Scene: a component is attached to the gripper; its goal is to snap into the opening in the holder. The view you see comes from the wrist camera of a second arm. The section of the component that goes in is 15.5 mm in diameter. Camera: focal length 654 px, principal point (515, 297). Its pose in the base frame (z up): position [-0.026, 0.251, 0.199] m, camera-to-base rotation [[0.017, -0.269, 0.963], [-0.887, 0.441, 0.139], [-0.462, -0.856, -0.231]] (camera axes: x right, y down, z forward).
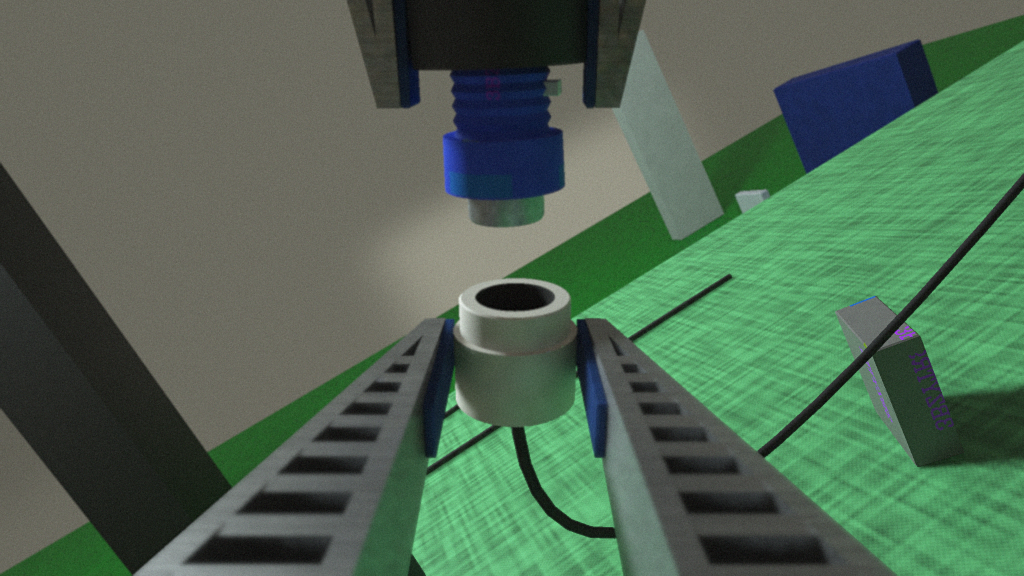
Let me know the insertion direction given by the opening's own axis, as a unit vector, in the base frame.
[0.10, 0.46, -0.88]
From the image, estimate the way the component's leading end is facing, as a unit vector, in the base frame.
[0.10, 0.43, -0.90]
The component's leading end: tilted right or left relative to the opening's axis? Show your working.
Leading end at (506, 217)
30 mm back along its center line: (499, 61)
If it were straight, that would be at (505, 61)
The difference has a component of 5.7 px left
At about 5.33 px/mm, that's 5.7 / 5.33 = 1.1 mm
Its tail end leans asin(1.1 / 30) = 2° that way, so its leading end points right
Final answer: Right
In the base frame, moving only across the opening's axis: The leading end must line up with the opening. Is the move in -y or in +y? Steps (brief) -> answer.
Move right ≈ 1.6 mm, along [0.02, -0.89, -0.46]
Move away from the camera ≈ 0.2 mm, along [0.99, -0.02, 0.10]
y: 1.6 × -0.89 + 0.2 × -0.02 = -1.4 mm
Final answer: -y
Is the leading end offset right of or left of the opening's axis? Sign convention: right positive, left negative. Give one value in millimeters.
-1.6
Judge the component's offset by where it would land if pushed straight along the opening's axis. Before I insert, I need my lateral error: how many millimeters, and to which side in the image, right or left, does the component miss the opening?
1.6 mm, left
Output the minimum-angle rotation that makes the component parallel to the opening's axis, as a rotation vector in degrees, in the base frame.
[2, 0, 0]
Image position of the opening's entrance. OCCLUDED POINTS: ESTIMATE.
(515, 296)
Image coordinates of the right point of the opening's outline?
(552, 296)
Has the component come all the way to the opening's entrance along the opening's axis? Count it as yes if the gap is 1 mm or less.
No
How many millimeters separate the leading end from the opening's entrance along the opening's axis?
17.4 mm
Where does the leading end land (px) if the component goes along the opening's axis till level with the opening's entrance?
(507, 296)
